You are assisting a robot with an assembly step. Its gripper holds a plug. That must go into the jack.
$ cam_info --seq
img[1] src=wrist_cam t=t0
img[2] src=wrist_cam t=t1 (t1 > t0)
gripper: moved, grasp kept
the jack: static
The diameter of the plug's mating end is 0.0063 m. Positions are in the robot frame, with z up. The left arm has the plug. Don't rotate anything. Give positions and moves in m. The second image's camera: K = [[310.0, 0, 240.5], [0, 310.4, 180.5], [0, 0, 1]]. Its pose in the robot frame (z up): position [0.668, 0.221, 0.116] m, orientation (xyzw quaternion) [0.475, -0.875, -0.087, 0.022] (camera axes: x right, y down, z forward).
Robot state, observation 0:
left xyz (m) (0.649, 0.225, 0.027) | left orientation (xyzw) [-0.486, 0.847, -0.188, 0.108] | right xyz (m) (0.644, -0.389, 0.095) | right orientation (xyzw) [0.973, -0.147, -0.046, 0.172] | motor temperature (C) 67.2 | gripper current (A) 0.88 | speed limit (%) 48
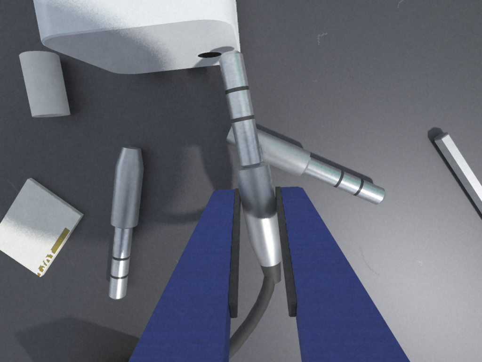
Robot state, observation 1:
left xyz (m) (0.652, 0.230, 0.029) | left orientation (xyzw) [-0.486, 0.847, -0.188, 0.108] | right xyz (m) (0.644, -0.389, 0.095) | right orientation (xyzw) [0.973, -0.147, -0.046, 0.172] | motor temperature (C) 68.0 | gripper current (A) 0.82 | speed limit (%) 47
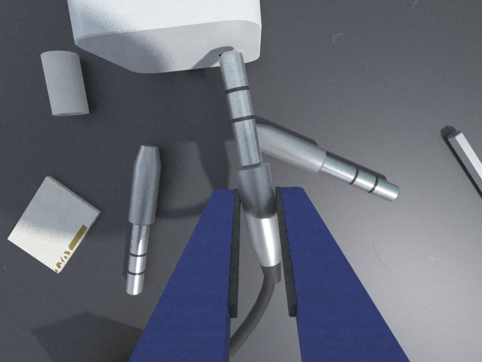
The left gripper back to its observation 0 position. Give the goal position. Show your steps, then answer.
Now at (0.652, 0.230, 0.029)
Move by (-0.003, -0.005, -0.002)
x: 0.652 - 0.003 = 0.649
y: 0.230 - 0.005 = 0.225
z: 0.029 - 0.002 = 0.027
Answer: (0.649, 0.225, 0.027)
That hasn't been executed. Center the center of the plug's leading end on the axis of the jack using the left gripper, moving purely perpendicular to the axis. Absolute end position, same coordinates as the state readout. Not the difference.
(0.652, 0.230, 0.018)
